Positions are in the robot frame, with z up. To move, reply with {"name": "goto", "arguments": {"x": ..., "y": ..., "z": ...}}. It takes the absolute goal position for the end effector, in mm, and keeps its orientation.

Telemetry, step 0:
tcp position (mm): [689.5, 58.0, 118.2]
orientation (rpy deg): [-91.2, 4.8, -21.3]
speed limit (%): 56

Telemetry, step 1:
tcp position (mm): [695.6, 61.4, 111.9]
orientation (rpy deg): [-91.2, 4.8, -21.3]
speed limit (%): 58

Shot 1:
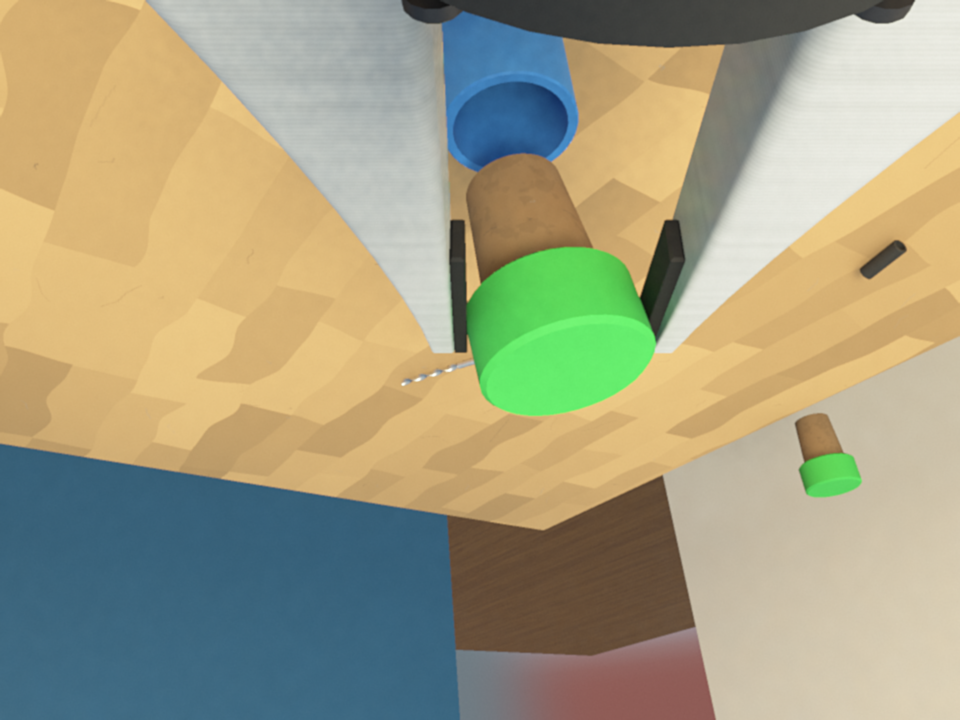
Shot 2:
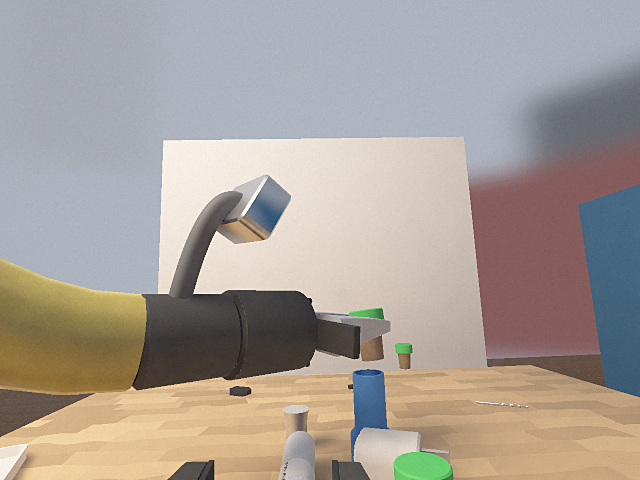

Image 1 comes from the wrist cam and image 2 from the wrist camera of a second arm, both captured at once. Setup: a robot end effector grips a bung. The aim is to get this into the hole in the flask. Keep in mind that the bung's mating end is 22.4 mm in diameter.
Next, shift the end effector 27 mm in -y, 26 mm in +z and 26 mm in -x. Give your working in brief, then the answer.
Now at [695.6, 61.4, 111.9]
Move by [-26.0, -27.0, 26.0]
x: 695.6 - 26.0 = 669.6
y: 61.4 - 27.0 = 34.4
z: 111.9 + 26.0 = 137.9
Answer: {"name": "goto", "arguments": {"x": 669.6, "y": 34.4, "z": 137.9}}

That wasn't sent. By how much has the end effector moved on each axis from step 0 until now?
[6.1, 3.4, -6.3]
